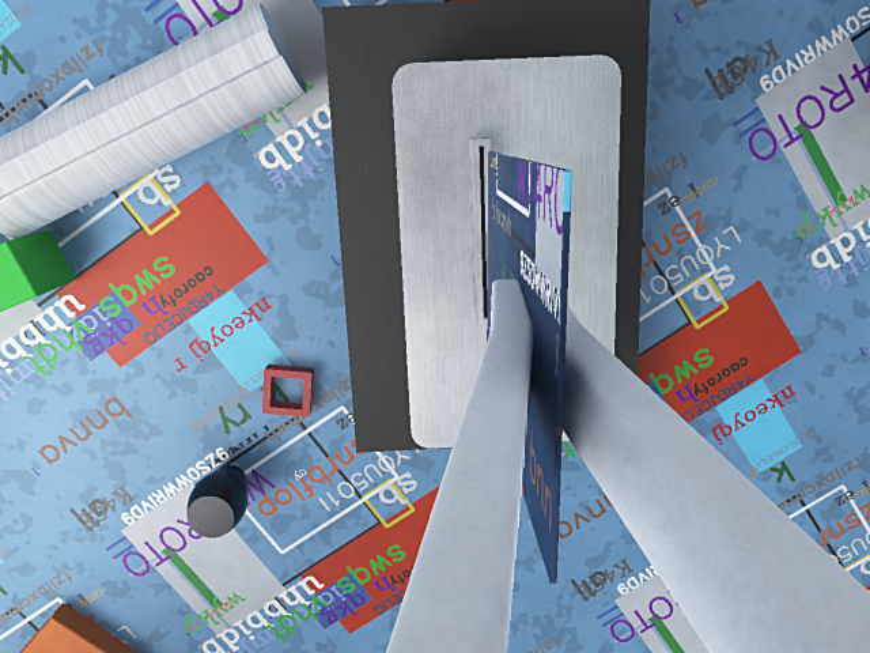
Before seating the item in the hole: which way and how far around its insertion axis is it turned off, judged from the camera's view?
clockwise 2°

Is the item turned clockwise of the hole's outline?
Yes.

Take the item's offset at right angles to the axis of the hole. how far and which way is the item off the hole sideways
4.2 mm left

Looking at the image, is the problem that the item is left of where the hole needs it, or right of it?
It's left of it.
